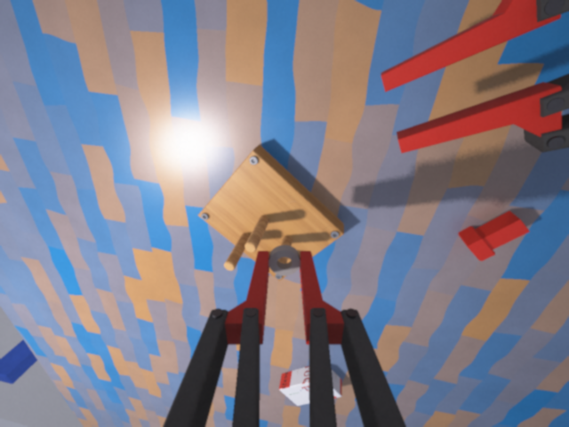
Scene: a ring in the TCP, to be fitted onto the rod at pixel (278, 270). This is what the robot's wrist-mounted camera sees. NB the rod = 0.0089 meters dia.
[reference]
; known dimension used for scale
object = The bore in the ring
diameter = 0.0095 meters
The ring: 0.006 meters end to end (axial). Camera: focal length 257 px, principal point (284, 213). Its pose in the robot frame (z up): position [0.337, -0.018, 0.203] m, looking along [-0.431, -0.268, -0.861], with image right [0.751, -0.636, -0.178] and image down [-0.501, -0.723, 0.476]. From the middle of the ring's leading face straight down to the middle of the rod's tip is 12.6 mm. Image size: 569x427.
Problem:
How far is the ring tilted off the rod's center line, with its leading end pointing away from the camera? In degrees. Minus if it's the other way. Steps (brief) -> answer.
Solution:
Leading end at (284, 257)
10 mm back along its center line: (284, 267)
If it were straight, that would be at (281, 267)
The difference has a component of 1.1 px nearer to the camera
At about 1.24 px/mm, that's 1.1 / 1.24 = 0.9 mm
Its tail end leans asin(0.9 / 10) = 5° that way, so its leading end points further from the camera
Answer: 5
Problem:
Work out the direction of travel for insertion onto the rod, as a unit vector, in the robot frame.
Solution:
[0.00, 0.00, -1.00]
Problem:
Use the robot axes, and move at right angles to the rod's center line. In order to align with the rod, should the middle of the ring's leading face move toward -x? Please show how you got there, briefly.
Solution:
Move to the right ≈ -1.5 mm, along [0.60, -0.80, 0.00]
Move further from the camera ≈ 24.3 mm, along [-0.80, -0.60, 0.00]
x: -1.5 × 0.6 + 24.3 × -0.8 = -20.3 mm
Answer: yes
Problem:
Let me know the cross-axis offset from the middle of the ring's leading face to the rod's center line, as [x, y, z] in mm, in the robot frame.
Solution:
[-20.3, -13.4, 0.0]
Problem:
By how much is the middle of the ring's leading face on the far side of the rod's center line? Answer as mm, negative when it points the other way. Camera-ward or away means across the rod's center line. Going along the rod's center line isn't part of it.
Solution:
-24.3
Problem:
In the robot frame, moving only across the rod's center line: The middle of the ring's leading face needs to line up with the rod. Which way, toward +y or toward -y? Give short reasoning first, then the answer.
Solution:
Move to the right ≈ -1.5 mm, along [0.60, -0.80, 0.00]
Move further from the camera ≈ 24.3 mm, along [-0.80, -0.60, 0.00]
y: -1.5 × -0.8 + 24.3 × -0.6 = -13.4 mm
Answer: -y
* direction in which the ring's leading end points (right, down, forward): [0.00, -0.44, 0.90]
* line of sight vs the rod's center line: 43°
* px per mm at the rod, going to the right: 1.4
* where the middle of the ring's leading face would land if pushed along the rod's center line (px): (287, 246)
